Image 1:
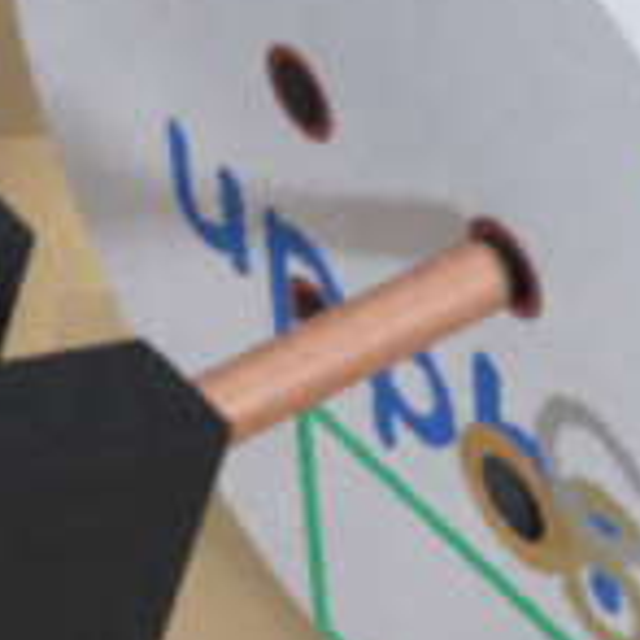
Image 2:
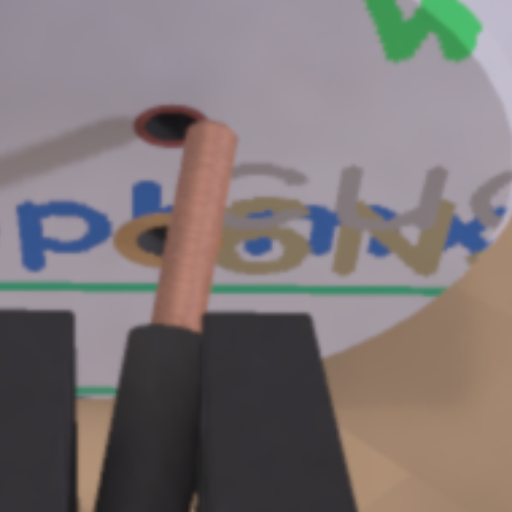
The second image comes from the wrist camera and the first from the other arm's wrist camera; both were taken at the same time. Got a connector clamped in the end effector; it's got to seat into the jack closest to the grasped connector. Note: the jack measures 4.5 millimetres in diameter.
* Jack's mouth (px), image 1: (505, 267)
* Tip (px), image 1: (496, 269)
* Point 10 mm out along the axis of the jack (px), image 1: (354, 357)
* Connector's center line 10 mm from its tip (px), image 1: (324, 356)
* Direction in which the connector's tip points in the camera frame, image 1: [0.86, -0.41, 0.29]
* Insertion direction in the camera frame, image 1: [0.78, -0.42, 0.47]
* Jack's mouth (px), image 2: (172, 126)
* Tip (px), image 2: (213, 129)
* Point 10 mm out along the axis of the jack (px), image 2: (171, 234)
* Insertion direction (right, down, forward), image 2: [0.01, -0.90, 0.44]
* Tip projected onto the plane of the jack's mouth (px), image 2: (213, 96)
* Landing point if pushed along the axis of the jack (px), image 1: (542, 241)
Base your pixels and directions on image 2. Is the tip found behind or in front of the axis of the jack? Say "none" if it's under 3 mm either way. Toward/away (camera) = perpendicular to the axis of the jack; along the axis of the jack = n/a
In front
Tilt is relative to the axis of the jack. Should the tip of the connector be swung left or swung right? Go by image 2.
It should be swung left.
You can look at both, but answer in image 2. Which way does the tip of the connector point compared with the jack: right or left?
Right
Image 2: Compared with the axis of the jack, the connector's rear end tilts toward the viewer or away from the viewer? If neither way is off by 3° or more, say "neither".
Away
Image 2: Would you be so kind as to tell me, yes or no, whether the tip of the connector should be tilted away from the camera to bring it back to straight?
Yes
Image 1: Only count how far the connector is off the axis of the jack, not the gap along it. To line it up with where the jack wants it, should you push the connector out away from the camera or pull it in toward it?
Push out
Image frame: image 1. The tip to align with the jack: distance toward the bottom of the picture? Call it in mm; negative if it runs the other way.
0.2
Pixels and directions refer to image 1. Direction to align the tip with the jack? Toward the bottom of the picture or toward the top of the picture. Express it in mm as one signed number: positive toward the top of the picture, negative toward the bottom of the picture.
-0.2
